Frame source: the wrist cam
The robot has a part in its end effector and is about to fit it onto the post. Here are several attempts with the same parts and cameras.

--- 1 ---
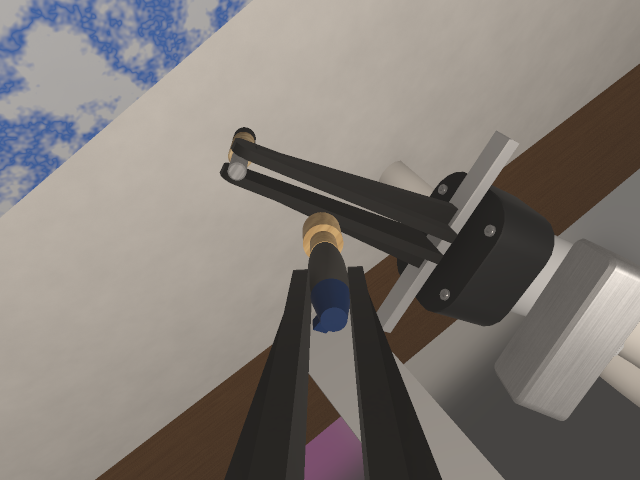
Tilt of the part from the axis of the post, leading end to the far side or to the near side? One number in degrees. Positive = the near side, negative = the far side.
-3
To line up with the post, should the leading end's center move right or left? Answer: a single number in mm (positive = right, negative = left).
-27.2
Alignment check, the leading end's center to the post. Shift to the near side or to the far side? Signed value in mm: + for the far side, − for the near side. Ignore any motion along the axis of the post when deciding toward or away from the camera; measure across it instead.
-18.0
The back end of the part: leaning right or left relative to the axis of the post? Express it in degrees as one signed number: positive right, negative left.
-3
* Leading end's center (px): [321, 229]
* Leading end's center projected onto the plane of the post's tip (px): [318, 218]
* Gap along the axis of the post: 10.9 mm

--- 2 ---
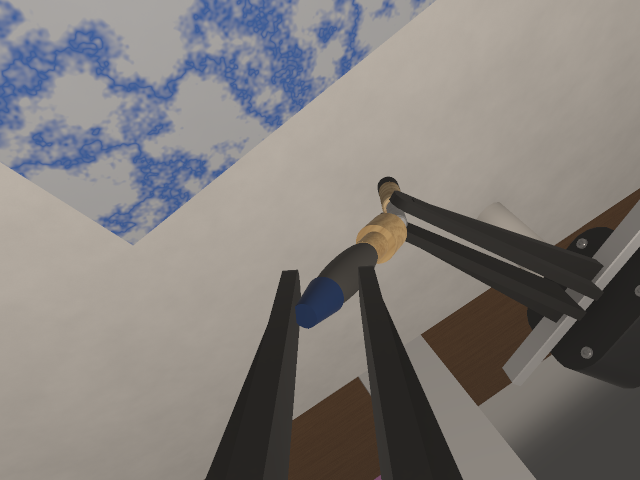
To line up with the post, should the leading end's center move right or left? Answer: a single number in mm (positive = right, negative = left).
4.0
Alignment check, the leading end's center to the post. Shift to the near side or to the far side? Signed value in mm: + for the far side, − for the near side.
3.2
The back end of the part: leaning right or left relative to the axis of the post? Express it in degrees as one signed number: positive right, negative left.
-21
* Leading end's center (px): [388, 231]
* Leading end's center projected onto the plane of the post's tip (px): [385, 218]
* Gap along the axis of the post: 14.4 mm

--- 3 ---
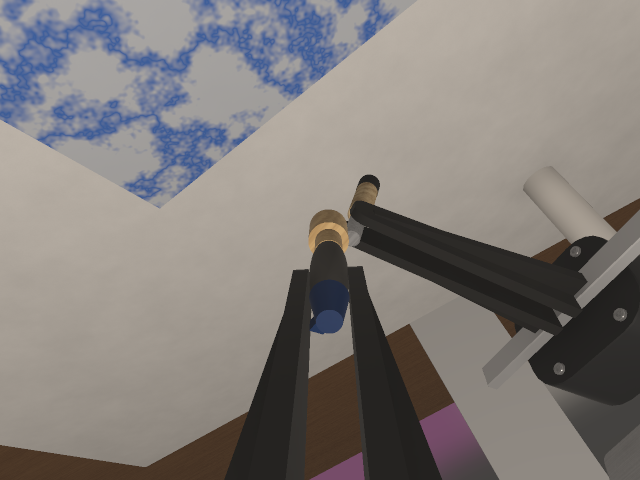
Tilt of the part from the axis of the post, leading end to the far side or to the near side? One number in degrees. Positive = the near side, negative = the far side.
-9
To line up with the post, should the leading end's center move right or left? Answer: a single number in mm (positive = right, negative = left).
8.8
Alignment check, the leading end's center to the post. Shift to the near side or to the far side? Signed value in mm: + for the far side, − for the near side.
5.4
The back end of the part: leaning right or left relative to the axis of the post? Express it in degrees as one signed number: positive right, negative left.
8
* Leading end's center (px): [328, 227]
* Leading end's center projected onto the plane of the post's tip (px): [332, 217]
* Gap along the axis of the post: 7.9 mm

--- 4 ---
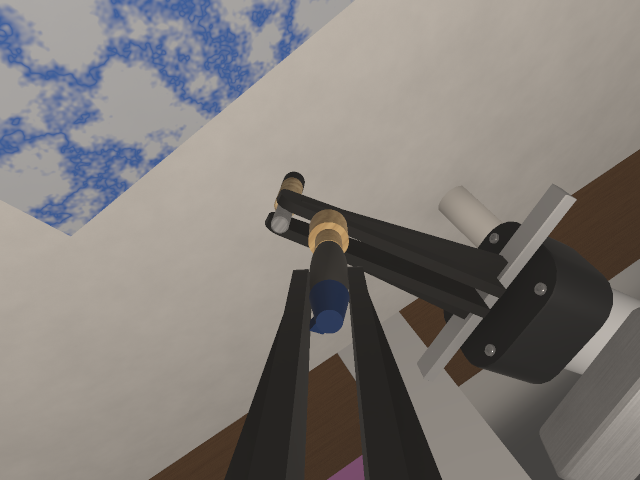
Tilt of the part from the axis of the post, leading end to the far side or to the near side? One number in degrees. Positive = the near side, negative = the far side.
-1
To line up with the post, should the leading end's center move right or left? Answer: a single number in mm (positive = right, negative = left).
-16.2
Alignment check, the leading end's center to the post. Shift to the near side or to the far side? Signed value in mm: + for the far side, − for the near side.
4.5
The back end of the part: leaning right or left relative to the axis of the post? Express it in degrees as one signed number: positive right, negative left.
1
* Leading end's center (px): [328, 227]
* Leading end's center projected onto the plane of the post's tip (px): [328, 222]
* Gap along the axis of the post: 4.1 mm

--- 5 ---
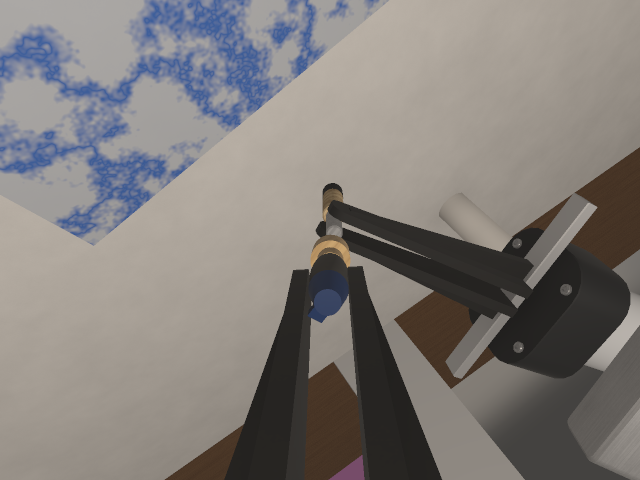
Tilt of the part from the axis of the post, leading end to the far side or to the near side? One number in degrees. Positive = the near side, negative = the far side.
-13
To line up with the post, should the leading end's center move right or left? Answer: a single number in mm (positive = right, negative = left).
1.5
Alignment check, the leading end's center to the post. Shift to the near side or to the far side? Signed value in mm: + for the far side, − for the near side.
0.1
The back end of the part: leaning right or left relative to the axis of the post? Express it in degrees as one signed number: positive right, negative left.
-1
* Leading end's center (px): [330, 252]
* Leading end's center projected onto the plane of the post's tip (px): [330, 233]
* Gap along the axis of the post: 18.9 mm

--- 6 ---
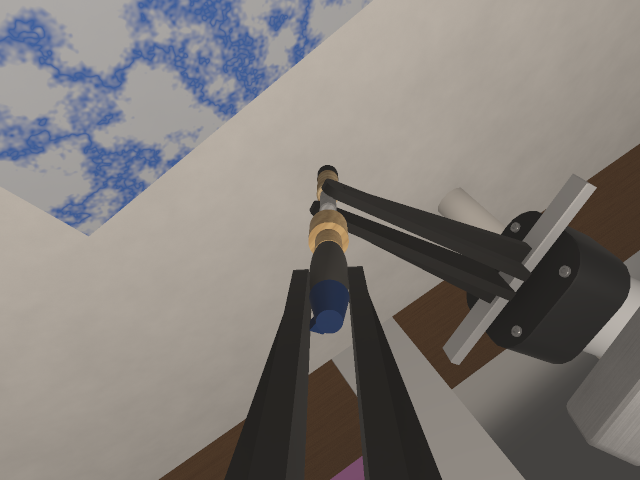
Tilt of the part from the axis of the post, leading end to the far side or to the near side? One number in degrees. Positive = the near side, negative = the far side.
0
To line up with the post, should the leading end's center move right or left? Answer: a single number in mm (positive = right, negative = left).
0.0
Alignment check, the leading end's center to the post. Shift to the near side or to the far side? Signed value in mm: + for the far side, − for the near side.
0.0
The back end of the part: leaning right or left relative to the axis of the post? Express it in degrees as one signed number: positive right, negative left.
0
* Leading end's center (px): [328, 227]
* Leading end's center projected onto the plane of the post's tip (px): [328, 211]
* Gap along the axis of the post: 17.3 mm

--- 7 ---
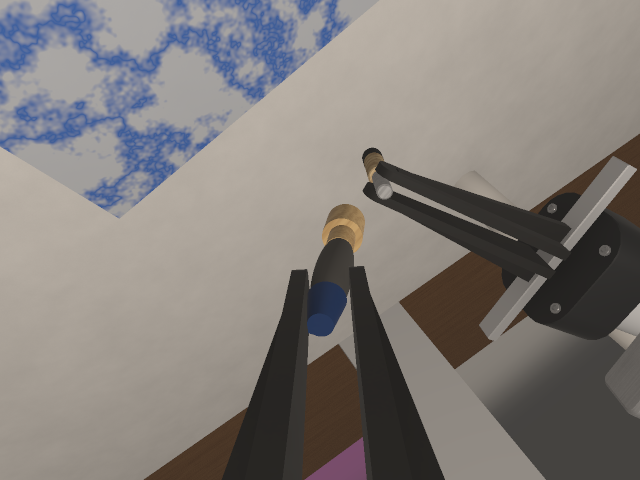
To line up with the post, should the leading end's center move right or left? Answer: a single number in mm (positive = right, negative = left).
15.7
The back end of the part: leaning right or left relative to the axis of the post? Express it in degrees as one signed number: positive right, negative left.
-7
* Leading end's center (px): [346, 221]
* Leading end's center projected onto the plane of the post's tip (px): [343, 196]
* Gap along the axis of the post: 27.5 mm

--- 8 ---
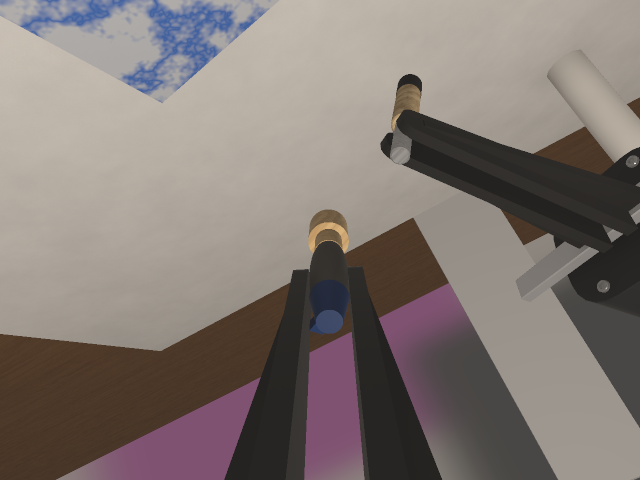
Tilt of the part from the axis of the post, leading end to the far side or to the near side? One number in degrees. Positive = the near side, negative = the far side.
-20
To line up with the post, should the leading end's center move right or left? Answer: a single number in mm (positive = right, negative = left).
17.5
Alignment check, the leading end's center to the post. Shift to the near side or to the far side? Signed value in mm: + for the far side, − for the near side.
-25.7
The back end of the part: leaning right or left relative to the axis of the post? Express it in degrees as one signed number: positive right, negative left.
7
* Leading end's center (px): [328, 227]
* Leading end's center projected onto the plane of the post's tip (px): [333, 209]
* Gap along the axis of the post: 10.2 mm
